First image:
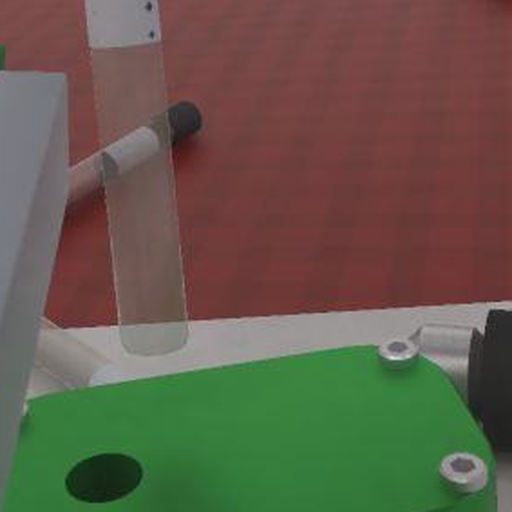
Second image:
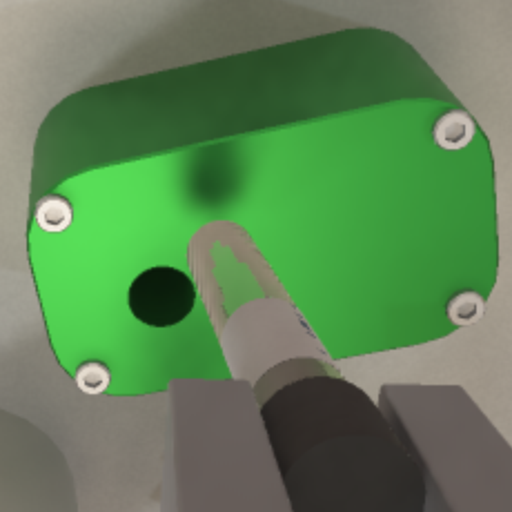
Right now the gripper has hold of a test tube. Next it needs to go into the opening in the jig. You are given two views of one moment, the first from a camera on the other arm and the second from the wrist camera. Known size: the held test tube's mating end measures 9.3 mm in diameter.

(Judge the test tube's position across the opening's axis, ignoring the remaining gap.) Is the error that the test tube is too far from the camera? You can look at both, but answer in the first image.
Yes
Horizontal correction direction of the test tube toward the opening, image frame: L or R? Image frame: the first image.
L
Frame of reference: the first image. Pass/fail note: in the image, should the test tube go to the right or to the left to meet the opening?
To the left
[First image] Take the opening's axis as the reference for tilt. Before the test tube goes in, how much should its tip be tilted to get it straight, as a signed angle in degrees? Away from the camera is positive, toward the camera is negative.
+10°
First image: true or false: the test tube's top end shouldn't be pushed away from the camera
true
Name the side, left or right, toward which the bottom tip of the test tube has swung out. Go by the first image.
left
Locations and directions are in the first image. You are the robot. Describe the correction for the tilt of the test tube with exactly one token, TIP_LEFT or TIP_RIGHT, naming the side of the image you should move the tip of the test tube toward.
TIP_RIGHT
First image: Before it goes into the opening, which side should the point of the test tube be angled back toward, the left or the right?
It should be angled back toward the right.
